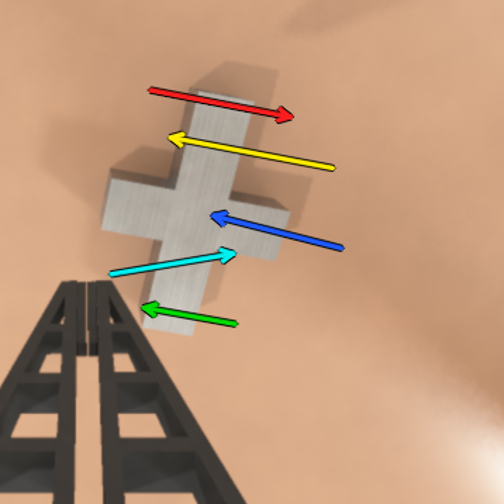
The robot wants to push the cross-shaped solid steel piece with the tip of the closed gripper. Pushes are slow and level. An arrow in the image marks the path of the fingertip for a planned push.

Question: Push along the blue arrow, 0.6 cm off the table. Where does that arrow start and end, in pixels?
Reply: From (341, 248) to (213, 215)

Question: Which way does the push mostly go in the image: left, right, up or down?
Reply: left

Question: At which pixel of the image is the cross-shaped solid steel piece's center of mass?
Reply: (190, 213)

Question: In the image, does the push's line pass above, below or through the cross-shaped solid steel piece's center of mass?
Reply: Through it

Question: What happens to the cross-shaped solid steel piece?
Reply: It slides along with almost no turn.
